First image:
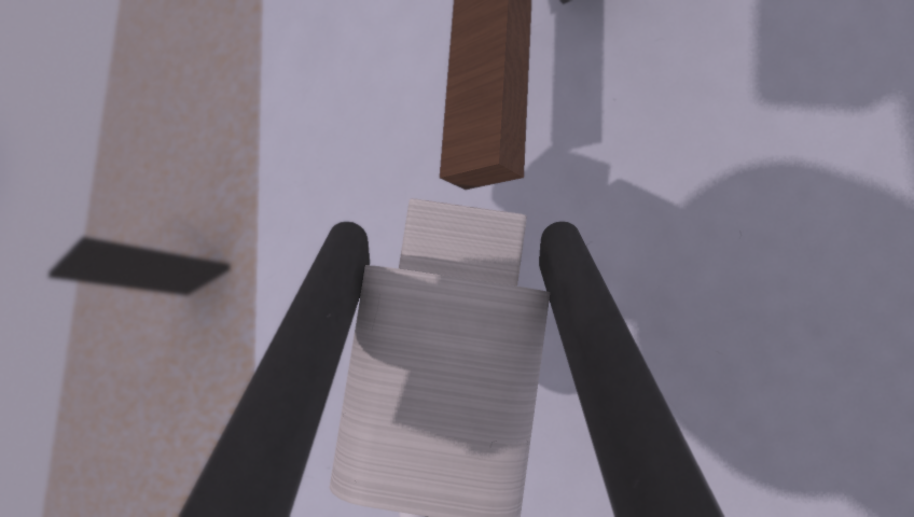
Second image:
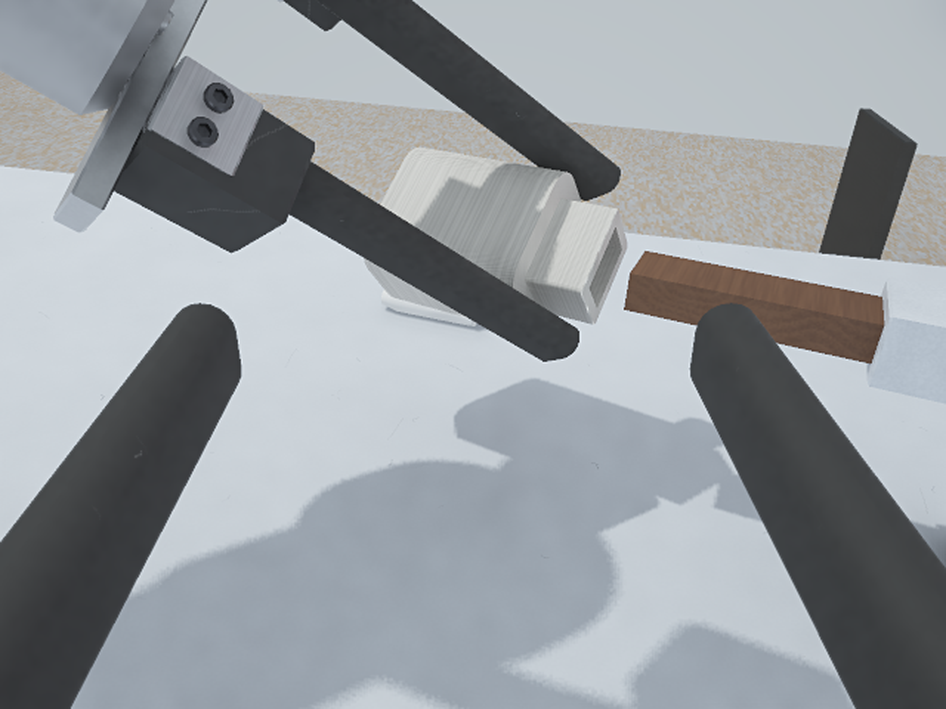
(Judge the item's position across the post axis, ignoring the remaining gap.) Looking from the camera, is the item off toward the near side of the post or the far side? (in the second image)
Far side

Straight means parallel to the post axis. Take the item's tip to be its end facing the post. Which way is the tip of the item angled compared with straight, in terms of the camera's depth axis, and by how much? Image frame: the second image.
Toward the camera, 8°

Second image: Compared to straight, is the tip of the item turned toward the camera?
Yes

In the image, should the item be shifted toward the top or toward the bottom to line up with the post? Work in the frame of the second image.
Toward the bottom

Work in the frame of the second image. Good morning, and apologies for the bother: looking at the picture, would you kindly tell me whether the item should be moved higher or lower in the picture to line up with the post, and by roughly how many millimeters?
Lower, by 1.5 mm
